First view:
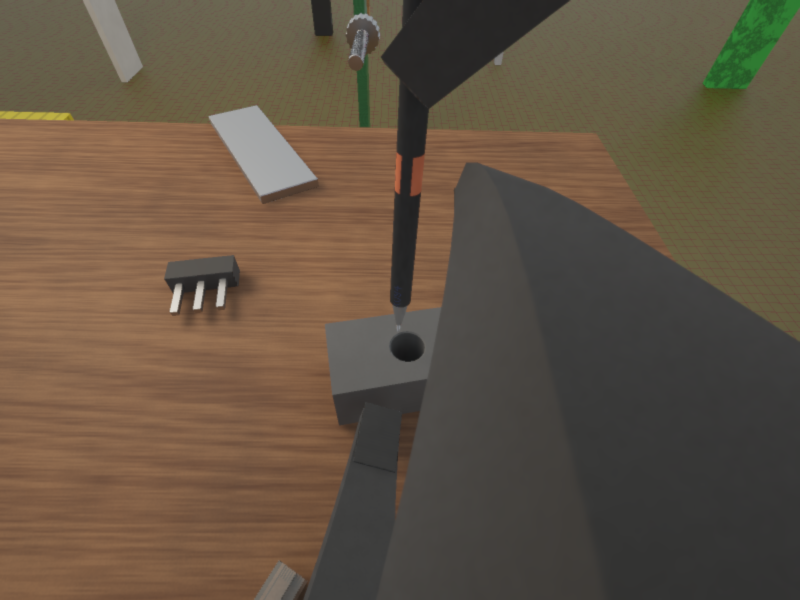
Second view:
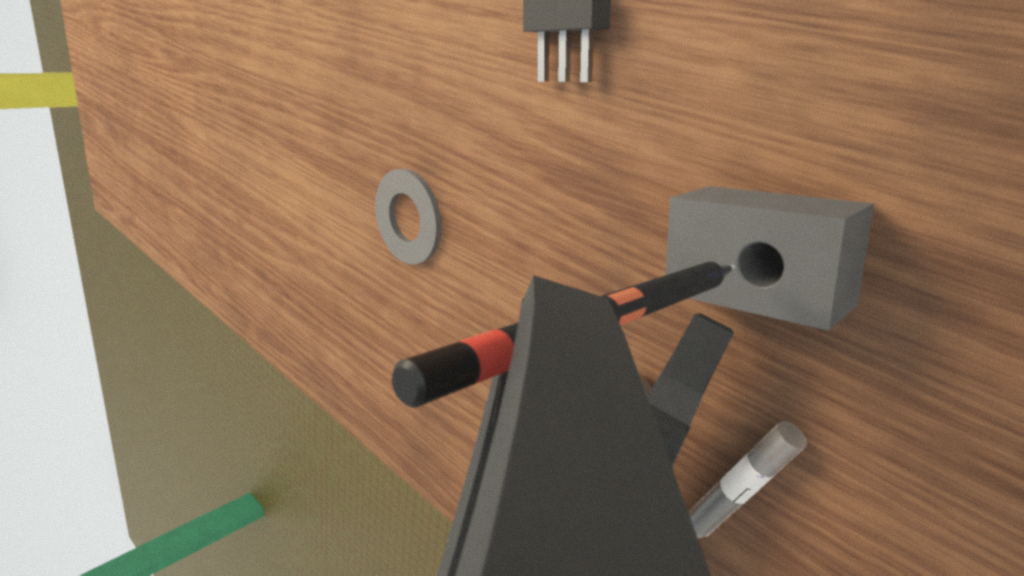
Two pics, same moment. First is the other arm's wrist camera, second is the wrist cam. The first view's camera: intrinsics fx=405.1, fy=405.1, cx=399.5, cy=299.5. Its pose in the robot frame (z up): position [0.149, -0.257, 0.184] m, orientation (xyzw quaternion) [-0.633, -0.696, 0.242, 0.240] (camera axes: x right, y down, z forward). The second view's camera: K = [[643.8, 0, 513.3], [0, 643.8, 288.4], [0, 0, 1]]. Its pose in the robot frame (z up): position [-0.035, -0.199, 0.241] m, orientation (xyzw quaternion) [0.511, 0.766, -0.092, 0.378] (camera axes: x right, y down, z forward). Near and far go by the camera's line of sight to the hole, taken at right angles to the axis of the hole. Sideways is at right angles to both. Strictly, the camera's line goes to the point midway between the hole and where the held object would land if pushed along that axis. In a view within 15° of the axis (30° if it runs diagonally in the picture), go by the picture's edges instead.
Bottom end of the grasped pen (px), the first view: [398, 330]
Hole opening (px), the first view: [407, 346]
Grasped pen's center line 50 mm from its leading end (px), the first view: [404, 234]
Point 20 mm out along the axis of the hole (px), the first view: [409, 319]
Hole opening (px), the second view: [760, 265]
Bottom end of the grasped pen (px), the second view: [733, 266]
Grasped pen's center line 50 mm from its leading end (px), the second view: [662, 292]
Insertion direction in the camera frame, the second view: [0.67, -0.25, 0.70]
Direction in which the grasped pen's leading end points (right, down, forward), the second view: [0.64, -0.17, 0.75]
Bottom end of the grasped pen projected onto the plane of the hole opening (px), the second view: [748, 259]
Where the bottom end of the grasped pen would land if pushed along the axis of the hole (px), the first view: [397, 345]
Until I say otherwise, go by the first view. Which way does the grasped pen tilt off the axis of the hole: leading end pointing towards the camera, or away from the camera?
Towards
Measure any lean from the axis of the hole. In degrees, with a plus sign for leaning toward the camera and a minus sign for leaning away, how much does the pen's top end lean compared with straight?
-6°
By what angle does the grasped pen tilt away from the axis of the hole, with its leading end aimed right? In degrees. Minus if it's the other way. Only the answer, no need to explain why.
-1
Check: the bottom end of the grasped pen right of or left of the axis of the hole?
Left
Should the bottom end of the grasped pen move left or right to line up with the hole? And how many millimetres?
Right, 4.5 mm
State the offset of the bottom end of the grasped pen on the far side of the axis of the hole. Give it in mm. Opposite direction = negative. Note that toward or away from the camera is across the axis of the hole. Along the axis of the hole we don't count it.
+0.3
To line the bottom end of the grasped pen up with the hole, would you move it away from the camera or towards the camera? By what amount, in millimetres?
Towards, 0.3 mm
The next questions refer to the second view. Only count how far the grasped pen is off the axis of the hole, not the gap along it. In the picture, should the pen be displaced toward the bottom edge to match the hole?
Yes
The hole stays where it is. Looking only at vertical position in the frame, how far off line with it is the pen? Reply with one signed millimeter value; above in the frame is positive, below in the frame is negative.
+3.7 mm
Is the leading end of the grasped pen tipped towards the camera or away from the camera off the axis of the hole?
Away
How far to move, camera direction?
2.6 mm toward the camera.
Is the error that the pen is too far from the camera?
Yes
